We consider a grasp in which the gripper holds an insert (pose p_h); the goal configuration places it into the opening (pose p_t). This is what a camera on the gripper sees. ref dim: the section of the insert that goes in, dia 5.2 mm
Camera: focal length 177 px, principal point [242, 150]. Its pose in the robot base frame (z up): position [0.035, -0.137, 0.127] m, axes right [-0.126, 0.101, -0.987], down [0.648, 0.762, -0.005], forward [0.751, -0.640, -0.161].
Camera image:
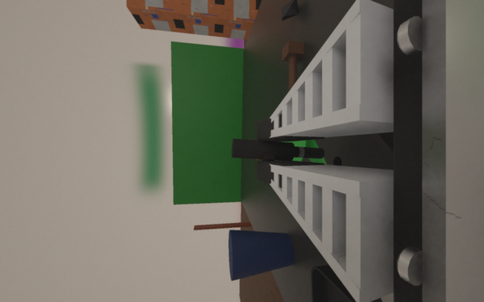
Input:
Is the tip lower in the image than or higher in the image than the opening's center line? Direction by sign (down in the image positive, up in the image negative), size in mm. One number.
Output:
-4.3
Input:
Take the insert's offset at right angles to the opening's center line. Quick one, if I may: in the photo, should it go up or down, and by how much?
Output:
Down, 4.3 mm
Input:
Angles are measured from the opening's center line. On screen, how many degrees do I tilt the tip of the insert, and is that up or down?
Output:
3°, up
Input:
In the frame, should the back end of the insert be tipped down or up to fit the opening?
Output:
down
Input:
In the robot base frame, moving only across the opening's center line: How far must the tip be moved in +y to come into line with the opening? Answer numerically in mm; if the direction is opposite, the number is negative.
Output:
3.7
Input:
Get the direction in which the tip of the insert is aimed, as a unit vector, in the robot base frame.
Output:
[0.02, 0.05, -1.00]
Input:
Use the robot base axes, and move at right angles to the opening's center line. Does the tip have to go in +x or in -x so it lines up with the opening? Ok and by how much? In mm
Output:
+x, 2.3 mm
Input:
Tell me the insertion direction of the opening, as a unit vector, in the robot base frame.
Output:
[0.00, 0.00, -1.00]
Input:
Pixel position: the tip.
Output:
[321, 153]
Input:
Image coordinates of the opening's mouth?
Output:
[337, 162]
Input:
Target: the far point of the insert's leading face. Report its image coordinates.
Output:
[318, 153]
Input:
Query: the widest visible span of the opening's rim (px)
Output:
12 px
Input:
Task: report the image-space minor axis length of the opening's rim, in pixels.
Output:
8 px
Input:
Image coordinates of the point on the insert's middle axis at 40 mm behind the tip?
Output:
[239, 148]
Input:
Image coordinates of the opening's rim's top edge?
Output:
[337, 156]
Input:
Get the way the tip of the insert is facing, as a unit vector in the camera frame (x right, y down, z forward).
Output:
[0.99, 0.06, 0.14]
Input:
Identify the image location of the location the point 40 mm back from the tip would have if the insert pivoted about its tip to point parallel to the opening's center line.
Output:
[239, 153]
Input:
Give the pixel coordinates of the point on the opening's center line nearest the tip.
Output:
[322, 162]
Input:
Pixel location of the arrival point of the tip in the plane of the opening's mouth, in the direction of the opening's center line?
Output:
[336, 153]
